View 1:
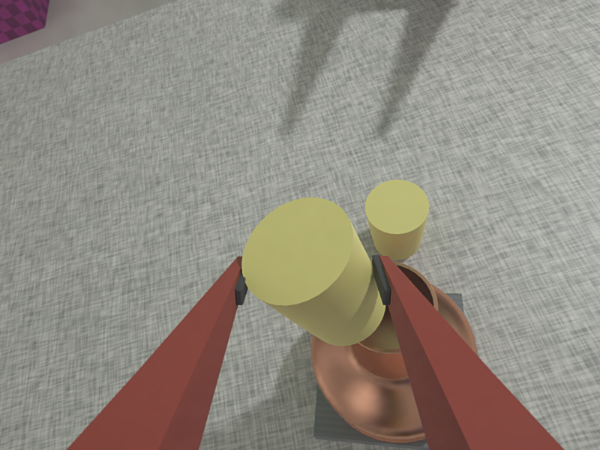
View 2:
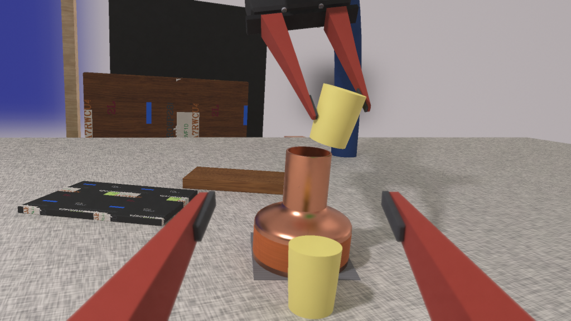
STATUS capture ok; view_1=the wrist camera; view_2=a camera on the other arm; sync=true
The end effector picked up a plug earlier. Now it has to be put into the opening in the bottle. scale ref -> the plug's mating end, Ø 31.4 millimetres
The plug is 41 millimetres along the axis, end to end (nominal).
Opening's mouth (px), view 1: (387, 304)
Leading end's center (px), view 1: (344, 304)
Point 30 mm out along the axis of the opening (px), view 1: (384, 268)
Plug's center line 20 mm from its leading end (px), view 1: (323, 280)
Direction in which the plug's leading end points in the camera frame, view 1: [0.41, 0.53, 0.74]
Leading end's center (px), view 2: (327, 142)
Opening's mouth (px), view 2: (309, 151)
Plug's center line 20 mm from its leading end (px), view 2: (335, 117)
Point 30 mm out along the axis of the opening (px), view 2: (312, 112)
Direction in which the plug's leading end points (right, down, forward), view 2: [-0.29, 0.92, 0.25]
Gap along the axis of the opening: 7.2 mm
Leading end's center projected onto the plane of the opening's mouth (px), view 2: (326, 151)
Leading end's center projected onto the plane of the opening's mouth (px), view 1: (347, 311)
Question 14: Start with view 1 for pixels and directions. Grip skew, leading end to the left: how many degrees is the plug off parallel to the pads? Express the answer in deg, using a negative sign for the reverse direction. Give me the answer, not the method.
-23
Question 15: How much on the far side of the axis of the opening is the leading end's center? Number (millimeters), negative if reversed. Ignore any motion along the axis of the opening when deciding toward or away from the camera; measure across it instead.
-0.3
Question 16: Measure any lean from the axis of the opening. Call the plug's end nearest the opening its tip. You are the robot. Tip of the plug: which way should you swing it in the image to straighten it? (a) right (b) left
b
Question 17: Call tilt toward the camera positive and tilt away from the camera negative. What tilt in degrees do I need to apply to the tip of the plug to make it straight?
-4°
